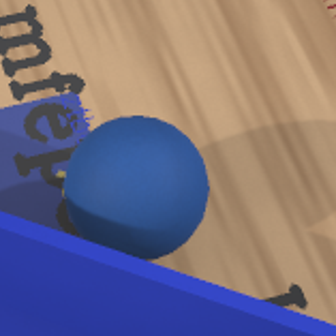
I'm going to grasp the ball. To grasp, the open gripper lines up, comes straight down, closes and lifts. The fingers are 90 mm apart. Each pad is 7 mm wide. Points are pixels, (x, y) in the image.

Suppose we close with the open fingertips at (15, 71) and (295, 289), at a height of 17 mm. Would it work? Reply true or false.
true
